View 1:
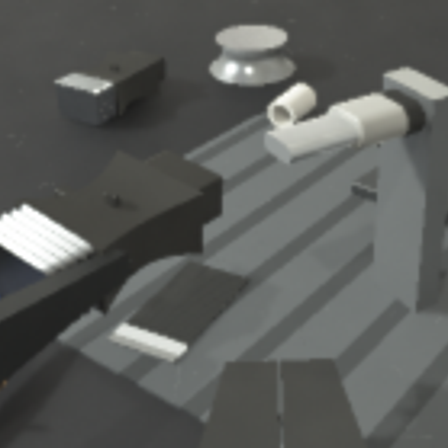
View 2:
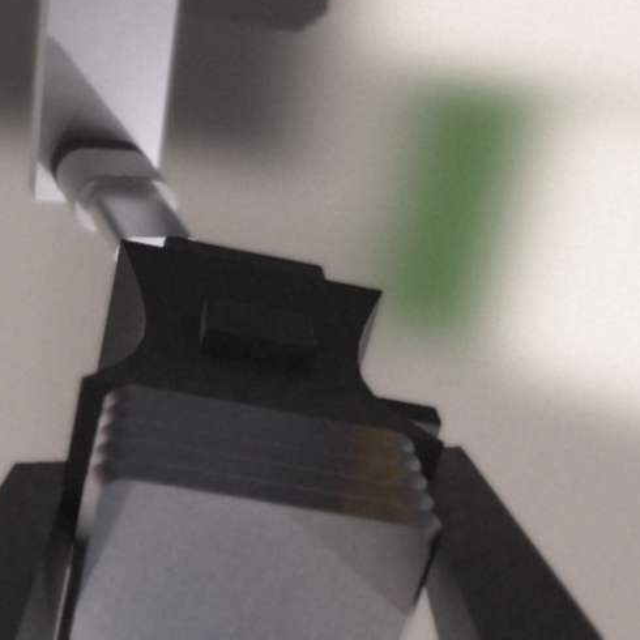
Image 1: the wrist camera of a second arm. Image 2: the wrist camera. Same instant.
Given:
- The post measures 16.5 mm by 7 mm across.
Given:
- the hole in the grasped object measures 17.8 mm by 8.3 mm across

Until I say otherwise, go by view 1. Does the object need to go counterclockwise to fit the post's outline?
Yes

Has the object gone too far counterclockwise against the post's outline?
No

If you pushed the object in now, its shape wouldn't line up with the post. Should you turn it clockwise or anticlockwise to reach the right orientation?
Turn it anticlockwise.

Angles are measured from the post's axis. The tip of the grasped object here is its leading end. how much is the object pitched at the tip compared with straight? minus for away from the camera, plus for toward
-16°

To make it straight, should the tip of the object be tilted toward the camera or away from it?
The tip should be tilted 16° toward the camera.

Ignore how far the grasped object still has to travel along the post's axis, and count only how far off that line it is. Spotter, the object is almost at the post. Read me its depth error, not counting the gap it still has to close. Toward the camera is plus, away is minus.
-5.8 mm

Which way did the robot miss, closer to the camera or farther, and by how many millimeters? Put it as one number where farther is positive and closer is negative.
+5.8 mm

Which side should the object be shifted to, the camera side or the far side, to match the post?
The camera side, 5.8 mm.

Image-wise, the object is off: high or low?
Low

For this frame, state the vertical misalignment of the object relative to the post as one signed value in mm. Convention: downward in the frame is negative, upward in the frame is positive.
-2.8 mm

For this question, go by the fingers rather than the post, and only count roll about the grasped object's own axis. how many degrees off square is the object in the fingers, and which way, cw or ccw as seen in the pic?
14° cw

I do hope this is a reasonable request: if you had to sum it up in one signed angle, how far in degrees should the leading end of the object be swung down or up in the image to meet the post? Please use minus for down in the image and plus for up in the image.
-10°

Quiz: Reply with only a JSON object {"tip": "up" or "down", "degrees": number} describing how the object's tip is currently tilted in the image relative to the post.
{"tip": "up", "degrees": 10}
